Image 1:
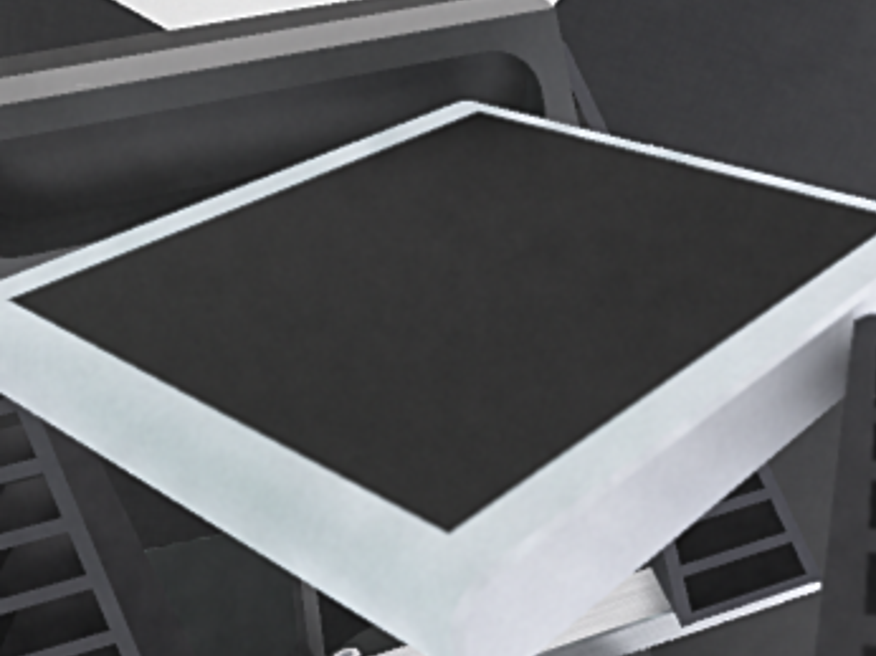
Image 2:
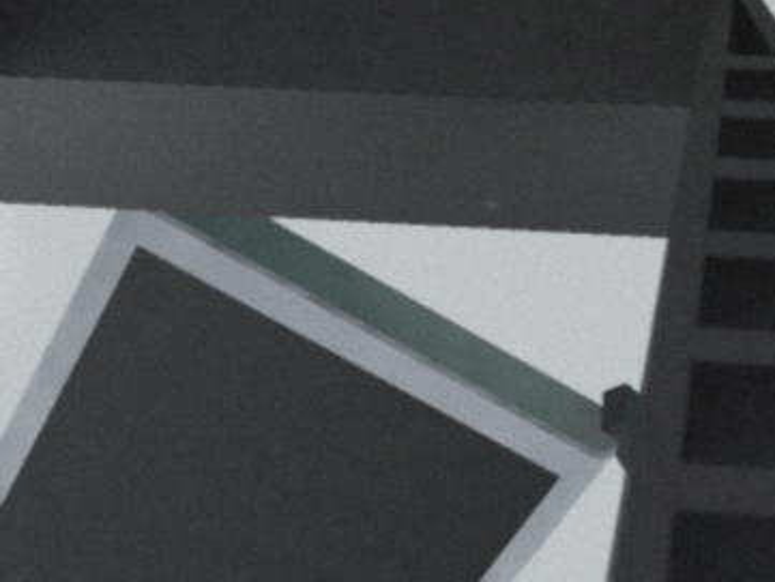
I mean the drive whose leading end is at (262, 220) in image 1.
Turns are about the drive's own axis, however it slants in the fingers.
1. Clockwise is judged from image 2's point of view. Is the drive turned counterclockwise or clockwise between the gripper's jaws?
Clockwise
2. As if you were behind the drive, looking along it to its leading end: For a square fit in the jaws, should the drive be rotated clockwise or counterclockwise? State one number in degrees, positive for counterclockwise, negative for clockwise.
-6
